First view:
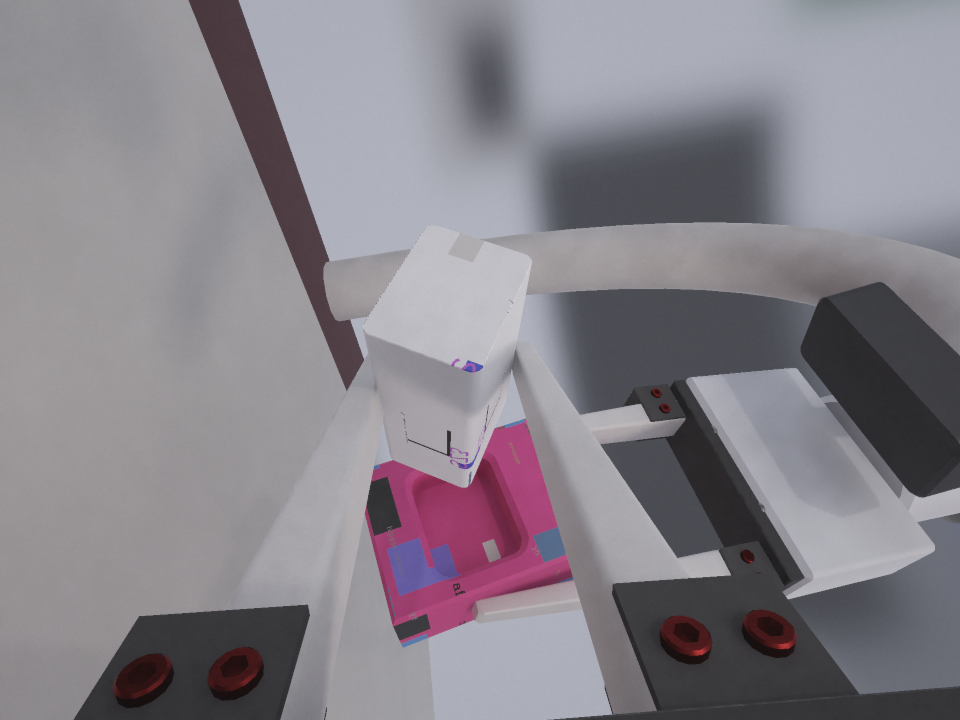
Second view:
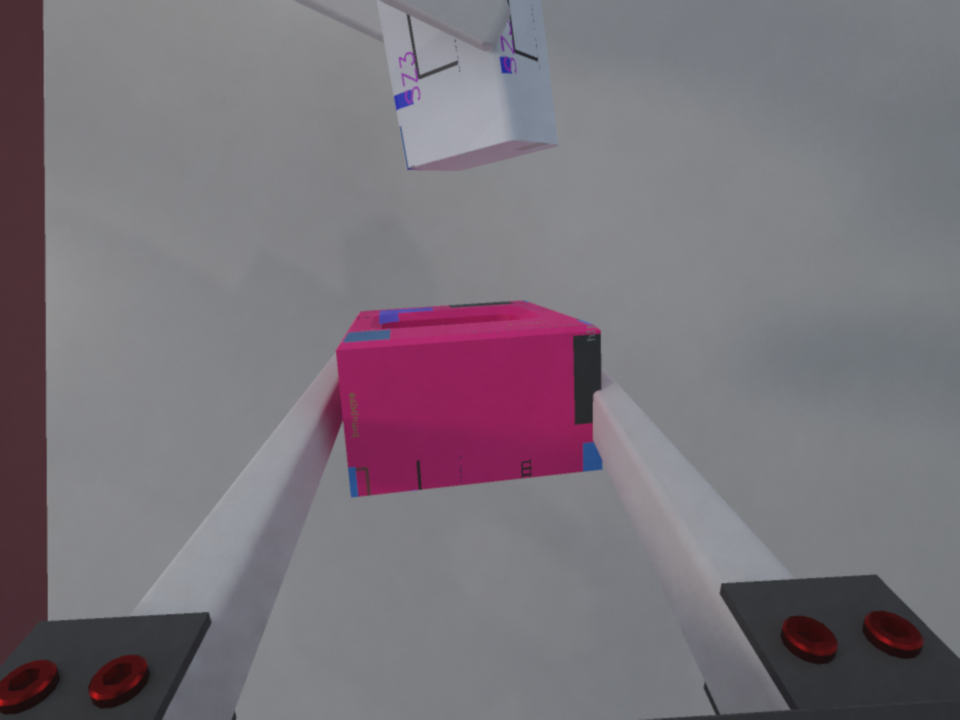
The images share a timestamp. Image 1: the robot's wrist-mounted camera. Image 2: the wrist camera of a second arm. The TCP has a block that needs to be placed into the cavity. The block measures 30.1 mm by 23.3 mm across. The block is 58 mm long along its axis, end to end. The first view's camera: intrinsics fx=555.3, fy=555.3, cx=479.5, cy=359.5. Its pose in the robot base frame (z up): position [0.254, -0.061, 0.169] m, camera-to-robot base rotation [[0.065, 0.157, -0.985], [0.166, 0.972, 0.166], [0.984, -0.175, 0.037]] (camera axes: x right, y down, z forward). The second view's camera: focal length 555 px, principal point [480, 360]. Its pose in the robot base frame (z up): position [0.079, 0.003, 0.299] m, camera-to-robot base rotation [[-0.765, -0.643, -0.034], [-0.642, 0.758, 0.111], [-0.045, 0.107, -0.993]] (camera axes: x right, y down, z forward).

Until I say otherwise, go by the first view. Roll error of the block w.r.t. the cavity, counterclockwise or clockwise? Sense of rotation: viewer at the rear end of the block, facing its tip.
Clockwise
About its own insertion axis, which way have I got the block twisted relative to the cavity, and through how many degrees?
Clockwise, through 42 degrees.
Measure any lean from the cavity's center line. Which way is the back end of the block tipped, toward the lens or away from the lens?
Toward the lens
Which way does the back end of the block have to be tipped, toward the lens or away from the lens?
Away from the lens
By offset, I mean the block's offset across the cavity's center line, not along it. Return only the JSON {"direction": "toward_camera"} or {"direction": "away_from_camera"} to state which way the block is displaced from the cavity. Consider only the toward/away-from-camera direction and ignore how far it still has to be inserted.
{"direction": "away_from_camera"}
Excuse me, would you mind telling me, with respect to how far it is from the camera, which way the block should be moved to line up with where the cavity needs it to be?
Nearer the camera
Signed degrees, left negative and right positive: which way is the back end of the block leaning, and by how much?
+2°
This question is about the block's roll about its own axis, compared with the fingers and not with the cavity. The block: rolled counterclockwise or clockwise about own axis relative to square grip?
Clockwise
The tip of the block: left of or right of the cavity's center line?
Left
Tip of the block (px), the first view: [449, 426]
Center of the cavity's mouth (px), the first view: [464, 510]
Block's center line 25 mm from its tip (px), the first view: [450, 380]
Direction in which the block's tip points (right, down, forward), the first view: [-0.05, 0.54, 0.84]
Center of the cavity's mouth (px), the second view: [452, 316]
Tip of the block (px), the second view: [482, 157]
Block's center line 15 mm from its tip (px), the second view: [472, 89]
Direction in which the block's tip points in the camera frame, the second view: [0.16, 0.97, 0.21]
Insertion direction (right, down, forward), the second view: [0.05, 0.98, 0.19]
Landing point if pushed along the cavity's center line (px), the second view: [490, 313]
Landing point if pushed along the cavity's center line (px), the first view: [453, 485]
